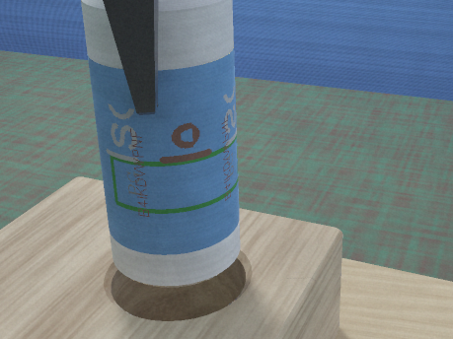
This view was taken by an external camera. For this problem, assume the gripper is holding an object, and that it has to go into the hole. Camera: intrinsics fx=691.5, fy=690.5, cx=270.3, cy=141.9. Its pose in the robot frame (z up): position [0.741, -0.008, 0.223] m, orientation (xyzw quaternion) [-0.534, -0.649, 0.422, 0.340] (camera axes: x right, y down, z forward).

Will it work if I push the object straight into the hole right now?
Yes. It's lined up and straight, so slide it straight in.
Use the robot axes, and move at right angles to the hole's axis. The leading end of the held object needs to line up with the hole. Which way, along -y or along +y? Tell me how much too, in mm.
0.1 mm -y
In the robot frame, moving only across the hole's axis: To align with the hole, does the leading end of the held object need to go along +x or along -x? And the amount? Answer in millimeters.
0.0 mm
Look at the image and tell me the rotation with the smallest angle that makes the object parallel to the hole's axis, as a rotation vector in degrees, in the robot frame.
[0, 0, 0]
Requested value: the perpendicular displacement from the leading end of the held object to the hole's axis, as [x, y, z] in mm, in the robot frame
[0.0, -0.1, 0.0]
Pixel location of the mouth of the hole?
x=178, y=273
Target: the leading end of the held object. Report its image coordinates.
x=177, y=253
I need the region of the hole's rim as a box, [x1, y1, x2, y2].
[110, 237, 245, 316]
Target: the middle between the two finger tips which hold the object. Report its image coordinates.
x=155, y=83
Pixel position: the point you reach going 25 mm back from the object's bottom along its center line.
x=172, y=184
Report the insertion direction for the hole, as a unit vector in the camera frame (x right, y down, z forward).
[0.01, 0.91, 0.41]
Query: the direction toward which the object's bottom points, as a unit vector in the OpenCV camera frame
[0.01, 0.91, 0.41]
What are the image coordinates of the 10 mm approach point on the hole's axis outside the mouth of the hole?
x=176, y=247
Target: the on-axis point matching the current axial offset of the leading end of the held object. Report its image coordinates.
x=177, y=253
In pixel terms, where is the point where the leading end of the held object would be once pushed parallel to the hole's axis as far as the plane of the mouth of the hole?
x=179, y=273
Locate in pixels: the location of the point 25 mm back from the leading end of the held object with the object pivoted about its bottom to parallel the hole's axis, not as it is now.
x=172, y=184
